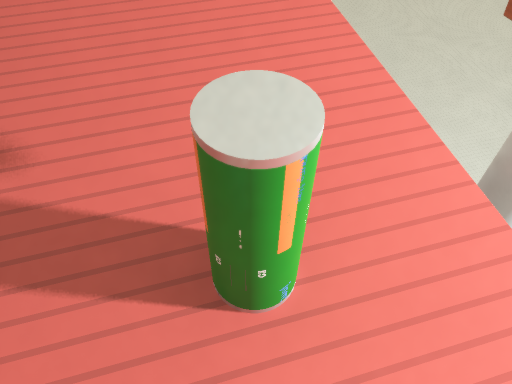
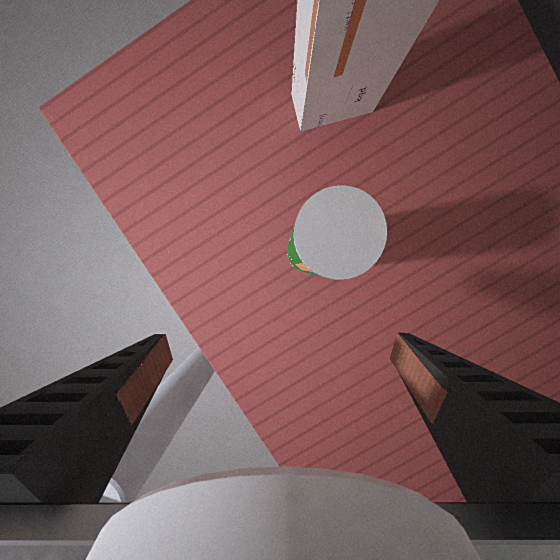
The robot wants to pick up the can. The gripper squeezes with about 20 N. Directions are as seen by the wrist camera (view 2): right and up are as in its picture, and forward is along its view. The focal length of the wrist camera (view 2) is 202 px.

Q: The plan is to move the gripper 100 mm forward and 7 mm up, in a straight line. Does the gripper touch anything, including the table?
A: No.
